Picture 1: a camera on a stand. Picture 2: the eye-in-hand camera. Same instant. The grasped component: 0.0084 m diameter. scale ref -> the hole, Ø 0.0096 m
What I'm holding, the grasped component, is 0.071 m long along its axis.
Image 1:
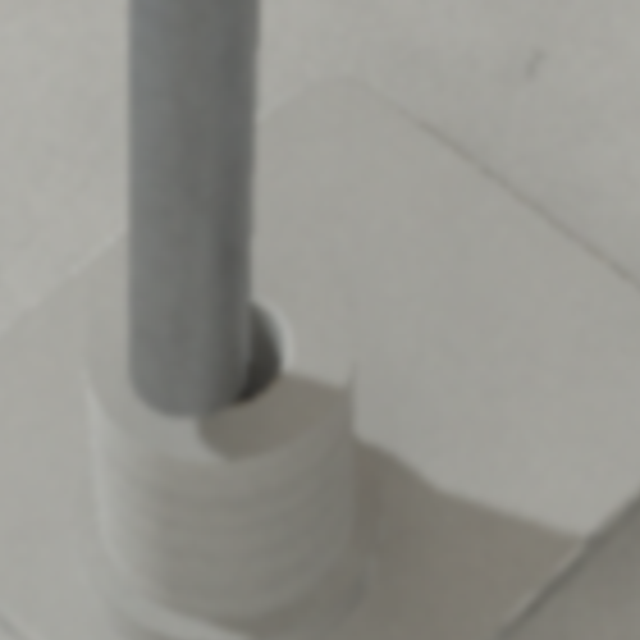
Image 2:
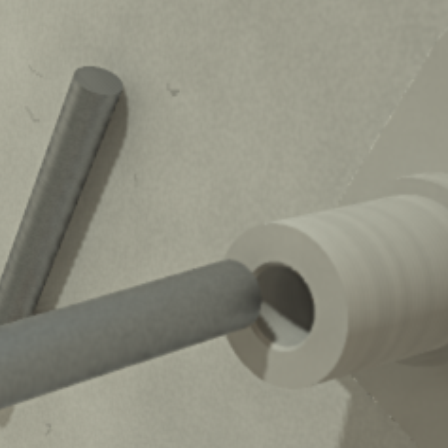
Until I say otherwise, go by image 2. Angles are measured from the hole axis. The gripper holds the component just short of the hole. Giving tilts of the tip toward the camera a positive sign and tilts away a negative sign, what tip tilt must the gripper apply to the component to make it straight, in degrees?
+2°

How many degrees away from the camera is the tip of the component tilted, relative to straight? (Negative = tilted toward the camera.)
2°

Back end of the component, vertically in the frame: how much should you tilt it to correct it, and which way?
3°, up

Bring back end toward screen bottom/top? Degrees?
Toward screen top, 3°

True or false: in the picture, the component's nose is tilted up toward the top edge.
True

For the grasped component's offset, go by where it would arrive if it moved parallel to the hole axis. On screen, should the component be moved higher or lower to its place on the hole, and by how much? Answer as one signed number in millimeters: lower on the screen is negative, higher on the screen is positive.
-3 mm

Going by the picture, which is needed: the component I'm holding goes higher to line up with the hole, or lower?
lower

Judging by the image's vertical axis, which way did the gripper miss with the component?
Up

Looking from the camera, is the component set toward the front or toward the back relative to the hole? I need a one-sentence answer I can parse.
It is set toward the back.

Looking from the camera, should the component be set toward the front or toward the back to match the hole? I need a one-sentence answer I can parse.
It should be set toward the front.
